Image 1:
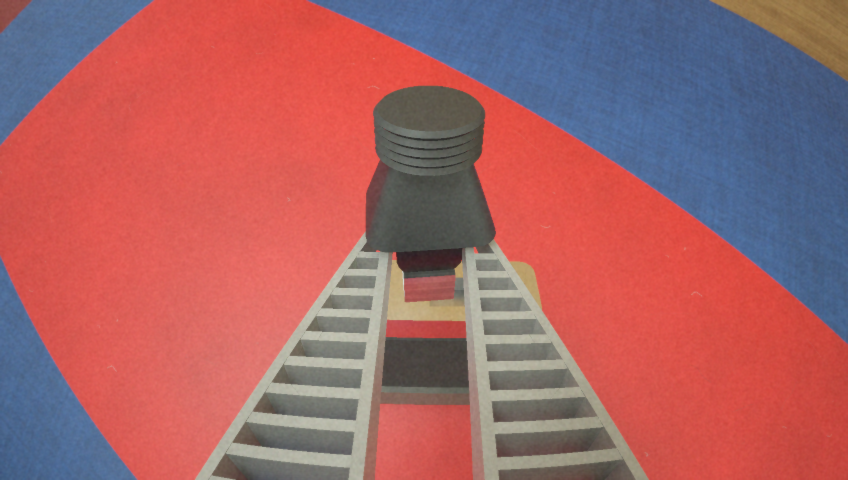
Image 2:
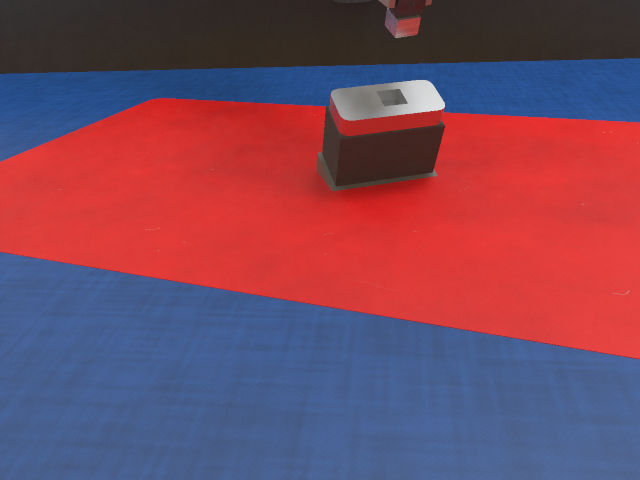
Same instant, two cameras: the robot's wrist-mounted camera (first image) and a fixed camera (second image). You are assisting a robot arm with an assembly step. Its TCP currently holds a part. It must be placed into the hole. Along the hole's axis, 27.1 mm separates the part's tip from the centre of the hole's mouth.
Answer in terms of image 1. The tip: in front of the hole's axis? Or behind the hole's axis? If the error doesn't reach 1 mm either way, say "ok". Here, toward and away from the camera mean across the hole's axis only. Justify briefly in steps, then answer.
Image 1: tip at (426, 283), hole at (448, 291)
Image 2: tip at (400, 30), hole at (392, 97)
Let g be the gap along the axis, d the offset away from image 1's camera, and s the offset to the right in image 1
s ≈ -6.9 mm
In image 1 it looks 1.8 mm out along the axis: 0.65 g + 0.76 d + 0.03 s = 1.8
In image 2 it looks 34.7 mm out along the axis: 0.82 g - 0.53 d - 0.22 s = 34.7
Solving: g = 27.2 mm, d = -20.6 mm
Final answer: in front
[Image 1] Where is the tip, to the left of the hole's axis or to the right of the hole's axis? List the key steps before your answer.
Tip at (426, 283), hole at (448, 291)
Gap along the axis ≈ 27.1 mm
Pushed straight in, it lands at (425, 339)
Its miss has a component of 20.6 px to the left
Scale that way ≈ 2.98 px/mm
Offset = 20.6 / 2.98 = 6.9 mm
Final answer: left
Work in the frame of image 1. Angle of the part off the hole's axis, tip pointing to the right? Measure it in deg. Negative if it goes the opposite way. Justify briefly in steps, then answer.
Tip at (426, 283)
50 mm back along its center line: (429, 120)
If it were straight, that would be at (429, 119)
The difference has a component of 0.5 px to the left
At about 4.89 px/mm, that's 0.5 / 4.89 = 0.1 mm
Its back end leans asin(0.1 / 50) = 0° that way
Final answer: 0
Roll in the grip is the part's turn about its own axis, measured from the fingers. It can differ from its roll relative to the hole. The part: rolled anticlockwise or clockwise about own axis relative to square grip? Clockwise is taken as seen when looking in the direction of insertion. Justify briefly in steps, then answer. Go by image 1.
Across its tip, its midline runs from (404, 284) to (449, 281)
Square in the fingers, that would run from (404, 283) to (449, 283)
So it's rolled about 6° anticlockwise
Final answer: anticlockwise
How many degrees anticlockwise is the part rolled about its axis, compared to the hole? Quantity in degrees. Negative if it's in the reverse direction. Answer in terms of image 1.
6
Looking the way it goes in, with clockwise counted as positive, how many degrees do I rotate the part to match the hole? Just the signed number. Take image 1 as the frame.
+6
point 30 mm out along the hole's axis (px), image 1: (453, 227)
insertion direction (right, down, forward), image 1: [-0.01, 0.73, 0.68]
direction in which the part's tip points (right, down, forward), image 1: [-0.01, 0.73, 0.69]
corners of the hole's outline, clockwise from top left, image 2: (376, 91), (399, 88), (408, 103), (384, 106)
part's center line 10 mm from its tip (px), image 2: (403, 12)
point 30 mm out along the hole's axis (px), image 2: (400, 47)
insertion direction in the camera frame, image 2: [-0.06, 0.65, 0.76]
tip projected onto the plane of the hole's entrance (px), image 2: (393, 74)
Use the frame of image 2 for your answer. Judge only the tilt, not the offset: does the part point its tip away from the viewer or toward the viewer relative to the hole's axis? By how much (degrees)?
toward, 1°
